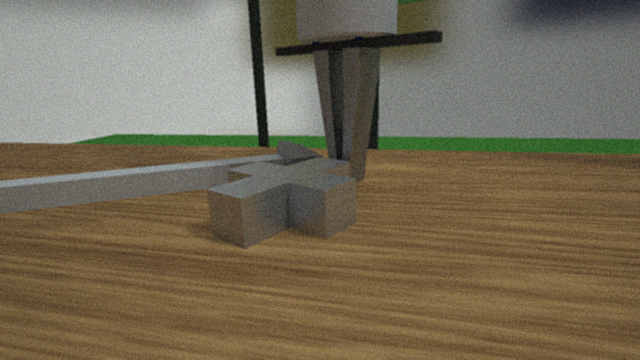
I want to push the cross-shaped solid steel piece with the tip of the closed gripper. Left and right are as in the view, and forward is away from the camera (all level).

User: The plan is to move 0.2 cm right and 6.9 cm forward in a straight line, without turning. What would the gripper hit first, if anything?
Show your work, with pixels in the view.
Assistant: Path of the gripper's tip: (347, 181) to (344, 160)
Height above the table: 0.6 cm to 0.6 cm
Nothing is in the way.
Answer: Nothing
